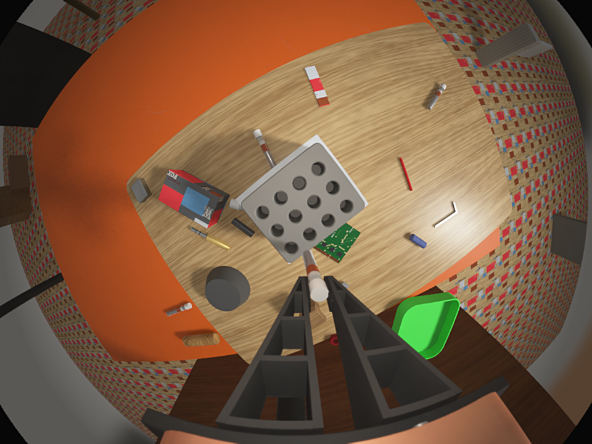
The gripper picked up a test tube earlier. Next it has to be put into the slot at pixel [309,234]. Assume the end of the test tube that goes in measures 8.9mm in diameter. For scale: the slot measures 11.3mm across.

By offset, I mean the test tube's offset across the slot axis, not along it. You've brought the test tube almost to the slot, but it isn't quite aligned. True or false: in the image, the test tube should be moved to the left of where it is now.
False
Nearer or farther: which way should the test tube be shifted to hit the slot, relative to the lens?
Nearer
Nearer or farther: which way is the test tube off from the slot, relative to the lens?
Farther
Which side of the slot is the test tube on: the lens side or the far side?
the far side
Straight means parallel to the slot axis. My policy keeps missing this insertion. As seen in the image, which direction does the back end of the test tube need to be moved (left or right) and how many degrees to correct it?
Left, 4.0 degrees
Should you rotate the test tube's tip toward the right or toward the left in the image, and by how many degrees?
Toward the right, 4.0°
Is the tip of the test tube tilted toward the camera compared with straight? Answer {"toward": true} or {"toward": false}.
{"toward": true}
